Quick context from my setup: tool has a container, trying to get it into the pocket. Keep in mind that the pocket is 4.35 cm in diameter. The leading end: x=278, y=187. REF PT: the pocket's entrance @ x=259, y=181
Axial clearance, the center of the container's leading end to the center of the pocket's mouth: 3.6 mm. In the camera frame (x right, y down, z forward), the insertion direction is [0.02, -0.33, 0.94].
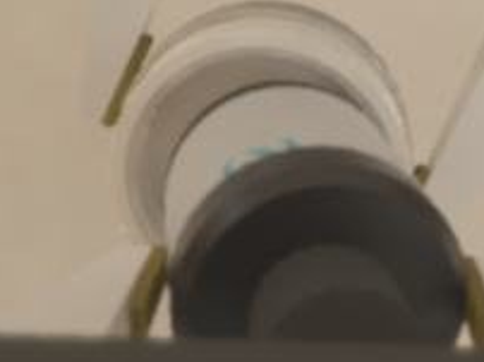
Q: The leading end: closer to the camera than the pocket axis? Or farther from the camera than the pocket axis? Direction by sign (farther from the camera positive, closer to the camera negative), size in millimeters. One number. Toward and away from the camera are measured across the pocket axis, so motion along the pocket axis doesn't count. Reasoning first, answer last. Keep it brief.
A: Leading end at x=278, y=187, pocket at x=259, y=181
Gap along the axis ≈ 3.6 mm
Pushed straight in, it lands at x=279, y=180
Its miss has a component of 3.7 px closer to the camera
Scale that way ≈ 5.45 px/mm
Offset = 3.7 / 5.45 = 0.7 mm
Final answer: -0.7
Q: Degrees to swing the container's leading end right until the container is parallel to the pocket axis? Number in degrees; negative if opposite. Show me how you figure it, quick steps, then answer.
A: Leading end at x=278, y=187
50 mm back along its center line: x=329, y=327
If it were straight, that would be at x=260, y=325
The difference has a component of 68.8 px right
At about 8.27 px/mm, that's 68.8 / 8.27 = 8.3 mm
Its tail end leans asin(8.3 / 50) = 10° that way, so its leading end points left
Final answer: +10
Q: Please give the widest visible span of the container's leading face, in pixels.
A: 202
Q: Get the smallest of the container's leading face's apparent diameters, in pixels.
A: 187
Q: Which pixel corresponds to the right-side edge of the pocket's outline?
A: x=382, y=201
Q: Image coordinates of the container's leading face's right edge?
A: x=375, y=198
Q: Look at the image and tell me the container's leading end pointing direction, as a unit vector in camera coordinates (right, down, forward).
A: [-0.15, -0.34, 0.93]
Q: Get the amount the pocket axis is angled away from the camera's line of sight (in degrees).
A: 19
